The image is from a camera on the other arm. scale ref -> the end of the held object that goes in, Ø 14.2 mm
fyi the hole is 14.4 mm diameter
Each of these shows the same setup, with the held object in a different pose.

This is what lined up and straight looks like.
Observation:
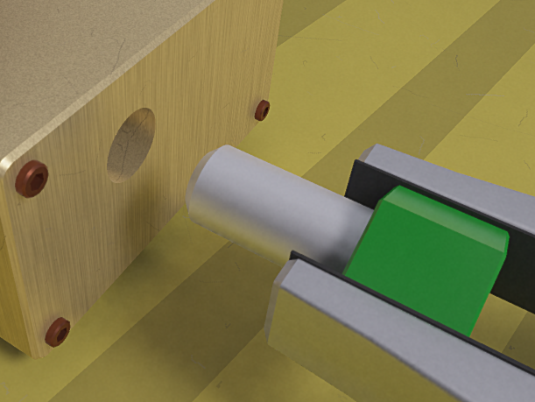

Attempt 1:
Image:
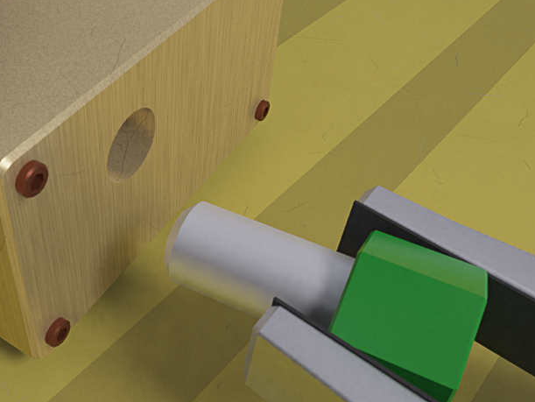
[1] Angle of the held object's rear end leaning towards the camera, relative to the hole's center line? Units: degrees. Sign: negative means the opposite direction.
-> -1.5
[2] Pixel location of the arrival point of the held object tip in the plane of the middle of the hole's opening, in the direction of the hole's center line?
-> [105, 199]
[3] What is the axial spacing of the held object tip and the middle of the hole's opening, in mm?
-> 15 mm

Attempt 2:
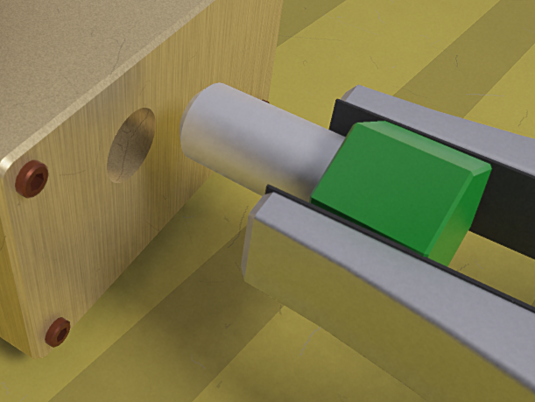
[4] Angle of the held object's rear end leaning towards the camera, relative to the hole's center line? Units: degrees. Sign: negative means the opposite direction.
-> 7.5
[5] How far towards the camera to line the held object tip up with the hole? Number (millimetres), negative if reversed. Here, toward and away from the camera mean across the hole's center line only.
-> 3
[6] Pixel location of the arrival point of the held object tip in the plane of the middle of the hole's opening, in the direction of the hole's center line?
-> [160, 100]
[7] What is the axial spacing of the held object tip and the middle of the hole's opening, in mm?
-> 8 mm

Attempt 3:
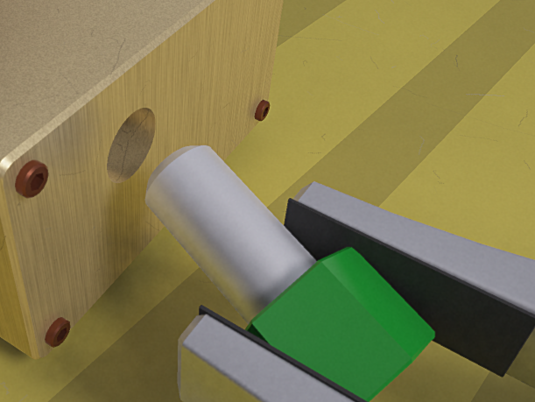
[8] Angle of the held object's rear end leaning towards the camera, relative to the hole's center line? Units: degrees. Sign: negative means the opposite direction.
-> 0.3
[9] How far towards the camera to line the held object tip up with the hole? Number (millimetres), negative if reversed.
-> -3
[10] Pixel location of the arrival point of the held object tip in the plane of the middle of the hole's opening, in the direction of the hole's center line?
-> [124, 145]
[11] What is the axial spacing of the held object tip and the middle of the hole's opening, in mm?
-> 10 mm

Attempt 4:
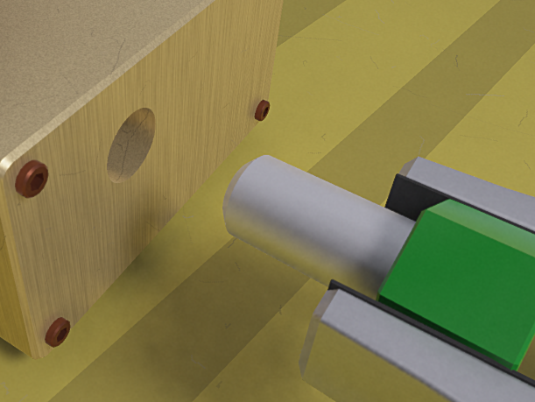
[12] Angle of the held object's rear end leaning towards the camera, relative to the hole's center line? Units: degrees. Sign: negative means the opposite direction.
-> 8.1
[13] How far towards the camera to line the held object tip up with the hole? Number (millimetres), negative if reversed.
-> -1
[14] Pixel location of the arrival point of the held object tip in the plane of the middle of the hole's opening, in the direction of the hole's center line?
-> [132, 138]
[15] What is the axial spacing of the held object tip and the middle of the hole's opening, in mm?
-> 22 mm

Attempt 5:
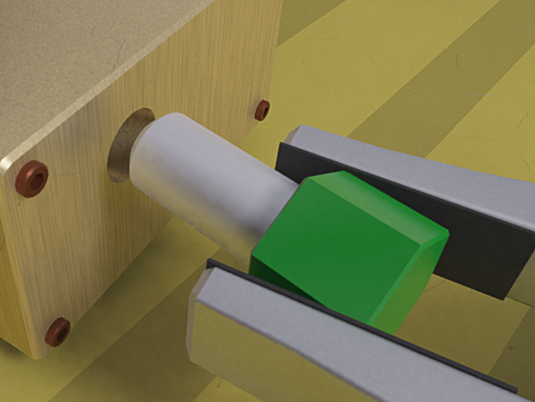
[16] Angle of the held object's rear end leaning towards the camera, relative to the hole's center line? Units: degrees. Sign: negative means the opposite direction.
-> 6.9
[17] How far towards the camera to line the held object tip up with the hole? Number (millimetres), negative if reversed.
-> -5
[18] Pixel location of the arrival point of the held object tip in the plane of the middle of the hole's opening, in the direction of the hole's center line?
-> [122, 131]
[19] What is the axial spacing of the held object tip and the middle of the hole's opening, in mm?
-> 6 mm
